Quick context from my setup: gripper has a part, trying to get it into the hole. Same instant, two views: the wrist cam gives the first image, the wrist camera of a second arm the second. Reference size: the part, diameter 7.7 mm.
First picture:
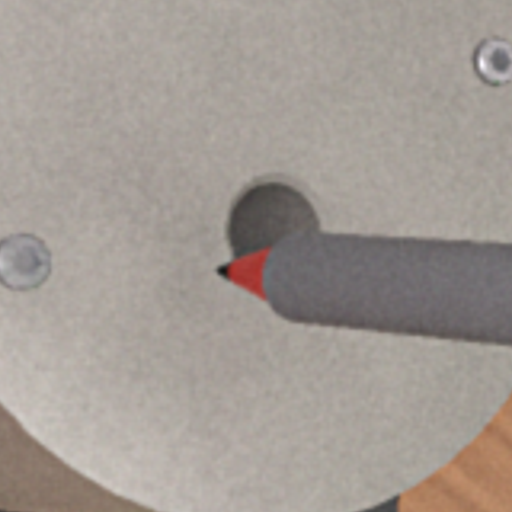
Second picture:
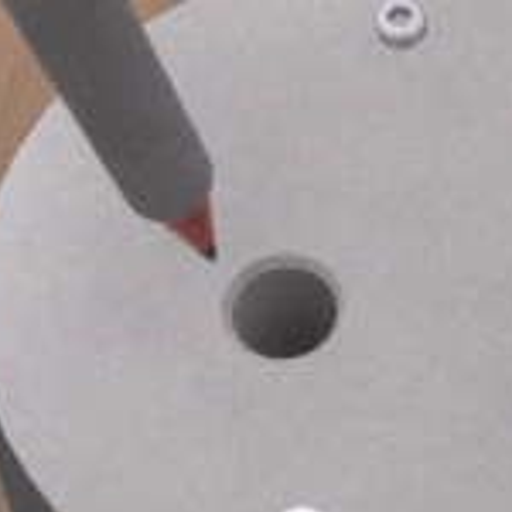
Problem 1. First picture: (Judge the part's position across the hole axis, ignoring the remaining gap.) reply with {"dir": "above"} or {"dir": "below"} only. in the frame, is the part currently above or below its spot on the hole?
{"dir": "below"}
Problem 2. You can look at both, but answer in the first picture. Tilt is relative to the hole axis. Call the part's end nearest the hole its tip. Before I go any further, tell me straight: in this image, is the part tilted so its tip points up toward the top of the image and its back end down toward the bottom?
Yes
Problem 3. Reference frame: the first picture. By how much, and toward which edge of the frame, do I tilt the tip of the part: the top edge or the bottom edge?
6.6° toward the bottom edge
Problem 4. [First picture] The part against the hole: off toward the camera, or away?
toward the camera
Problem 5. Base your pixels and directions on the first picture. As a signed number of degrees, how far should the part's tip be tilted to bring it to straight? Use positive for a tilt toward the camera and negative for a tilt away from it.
-3.8°
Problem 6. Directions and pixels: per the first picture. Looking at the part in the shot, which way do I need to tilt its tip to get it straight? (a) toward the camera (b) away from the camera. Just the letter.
b
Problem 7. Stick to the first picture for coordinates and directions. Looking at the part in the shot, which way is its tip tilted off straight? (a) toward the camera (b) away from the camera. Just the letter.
a
